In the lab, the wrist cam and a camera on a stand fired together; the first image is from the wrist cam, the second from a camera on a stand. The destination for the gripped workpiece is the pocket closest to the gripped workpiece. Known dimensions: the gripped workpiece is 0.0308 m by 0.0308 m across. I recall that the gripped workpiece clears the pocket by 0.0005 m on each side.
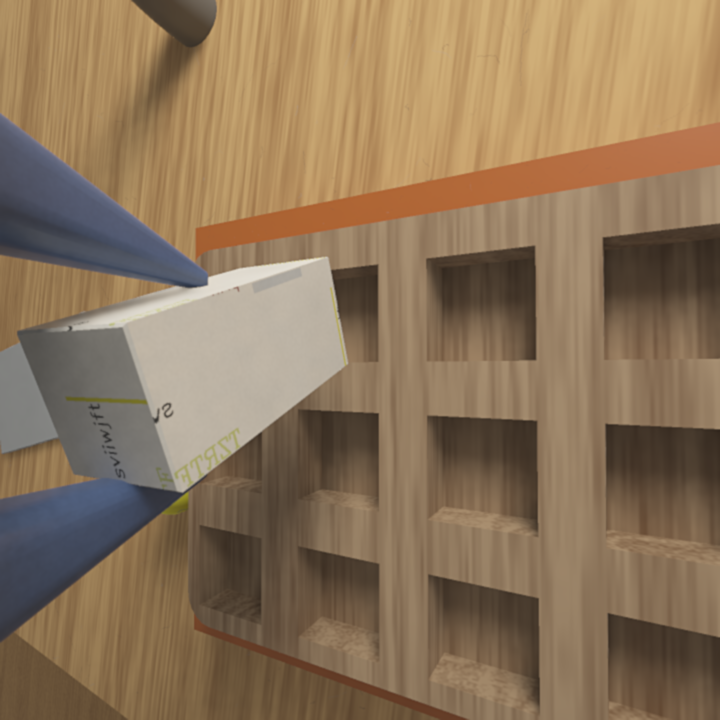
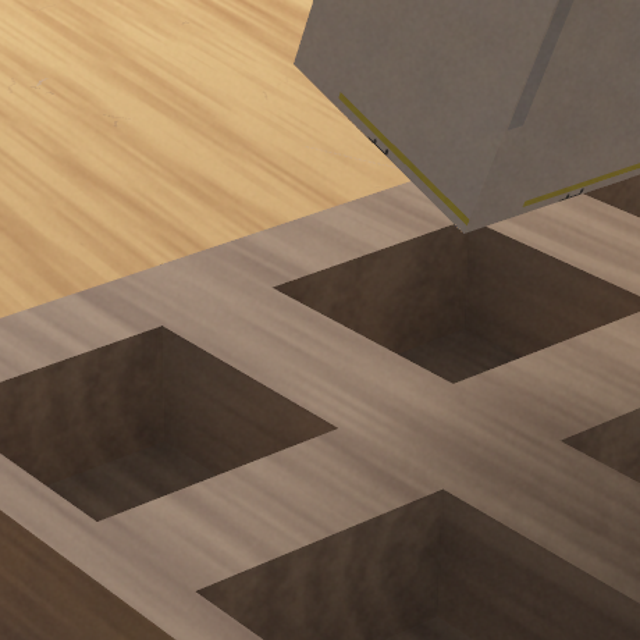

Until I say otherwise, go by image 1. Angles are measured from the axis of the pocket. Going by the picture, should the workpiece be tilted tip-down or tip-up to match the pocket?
tip-down
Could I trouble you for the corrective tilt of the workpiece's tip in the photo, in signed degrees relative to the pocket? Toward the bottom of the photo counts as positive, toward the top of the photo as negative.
+20°
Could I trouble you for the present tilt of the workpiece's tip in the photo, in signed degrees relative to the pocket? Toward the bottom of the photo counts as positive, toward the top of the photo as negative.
-20°
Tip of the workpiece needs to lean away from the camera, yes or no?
No
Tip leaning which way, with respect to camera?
Away from the camera.
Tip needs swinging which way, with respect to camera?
Toward the camera.
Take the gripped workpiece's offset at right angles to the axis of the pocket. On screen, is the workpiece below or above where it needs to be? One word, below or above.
below
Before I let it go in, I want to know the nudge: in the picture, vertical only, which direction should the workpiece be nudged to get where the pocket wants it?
Up
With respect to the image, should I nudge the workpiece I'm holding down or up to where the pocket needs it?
up
